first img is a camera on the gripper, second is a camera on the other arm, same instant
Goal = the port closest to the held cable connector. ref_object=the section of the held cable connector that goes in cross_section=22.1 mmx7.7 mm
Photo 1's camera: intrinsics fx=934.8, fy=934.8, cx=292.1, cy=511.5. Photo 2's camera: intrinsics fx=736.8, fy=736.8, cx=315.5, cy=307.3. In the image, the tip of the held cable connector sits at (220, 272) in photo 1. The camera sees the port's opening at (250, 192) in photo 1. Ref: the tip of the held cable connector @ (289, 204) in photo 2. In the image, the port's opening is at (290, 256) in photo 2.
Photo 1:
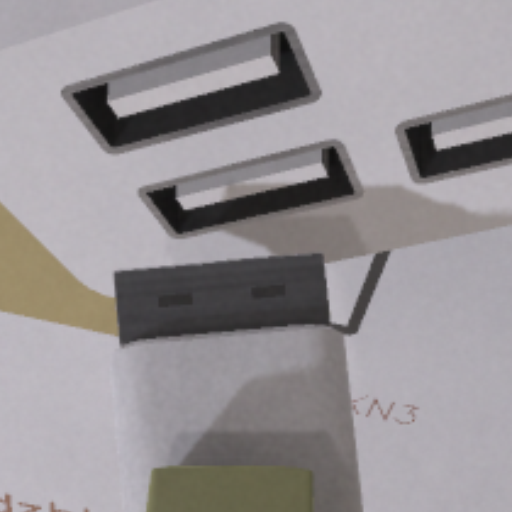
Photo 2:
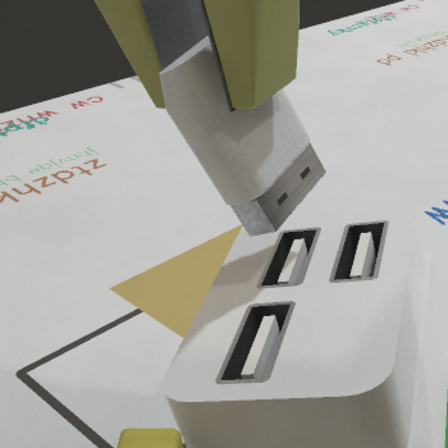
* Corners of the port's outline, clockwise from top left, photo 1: (145, 192), (334, 145), (355, 193), (177, 234)
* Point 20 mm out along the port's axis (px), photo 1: (247, 347)
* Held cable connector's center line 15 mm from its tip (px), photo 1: (233, 408)
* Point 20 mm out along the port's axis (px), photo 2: (268, 172)
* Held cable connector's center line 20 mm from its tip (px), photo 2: (240, 122)
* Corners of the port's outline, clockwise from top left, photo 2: (283, 232), (317, 229), (298, 283), (260, 286)
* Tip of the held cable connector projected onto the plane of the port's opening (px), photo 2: (300, 249)
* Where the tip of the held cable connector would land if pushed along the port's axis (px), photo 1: (223, 187)

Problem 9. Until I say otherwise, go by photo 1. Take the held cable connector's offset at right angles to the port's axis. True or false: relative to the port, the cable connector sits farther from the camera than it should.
False

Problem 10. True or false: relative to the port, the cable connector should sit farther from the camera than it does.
True

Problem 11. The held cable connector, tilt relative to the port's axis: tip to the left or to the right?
Left

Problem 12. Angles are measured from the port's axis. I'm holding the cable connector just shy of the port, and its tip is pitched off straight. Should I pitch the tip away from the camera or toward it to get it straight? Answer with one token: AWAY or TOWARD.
AWAY

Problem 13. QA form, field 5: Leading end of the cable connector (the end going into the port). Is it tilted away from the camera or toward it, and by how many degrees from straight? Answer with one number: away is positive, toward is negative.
-15°

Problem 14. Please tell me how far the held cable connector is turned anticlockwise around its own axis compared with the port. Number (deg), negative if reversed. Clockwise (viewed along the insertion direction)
-21

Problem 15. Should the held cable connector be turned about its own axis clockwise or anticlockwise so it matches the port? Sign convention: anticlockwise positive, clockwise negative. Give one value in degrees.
21

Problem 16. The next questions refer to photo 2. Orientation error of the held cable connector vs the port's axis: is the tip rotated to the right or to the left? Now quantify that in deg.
16° right

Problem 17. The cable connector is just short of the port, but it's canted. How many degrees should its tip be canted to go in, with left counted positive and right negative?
+16°
